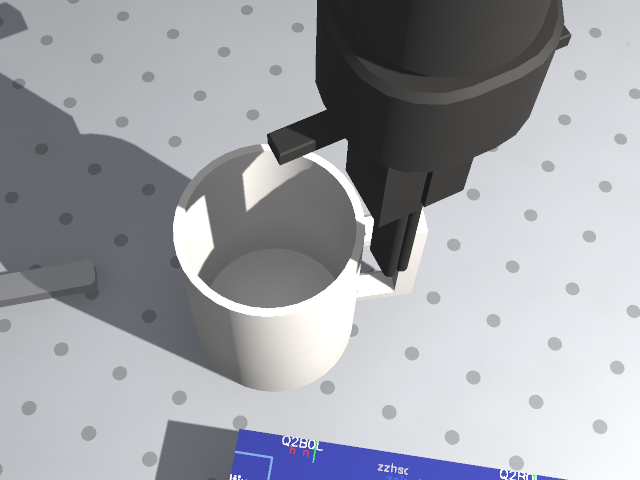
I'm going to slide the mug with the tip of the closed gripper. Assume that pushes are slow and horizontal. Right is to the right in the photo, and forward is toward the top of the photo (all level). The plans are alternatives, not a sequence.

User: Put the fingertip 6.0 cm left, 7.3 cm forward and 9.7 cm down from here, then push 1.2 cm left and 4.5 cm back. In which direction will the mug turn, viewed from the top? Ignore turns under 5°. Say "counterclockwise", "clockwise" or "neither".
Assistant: counterclockwise

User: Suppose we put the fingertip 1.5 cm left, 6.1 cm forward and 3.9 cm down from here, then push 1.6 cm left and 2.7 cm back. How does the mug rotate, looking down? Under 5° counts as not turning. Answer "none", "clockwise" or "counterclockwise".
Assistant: none
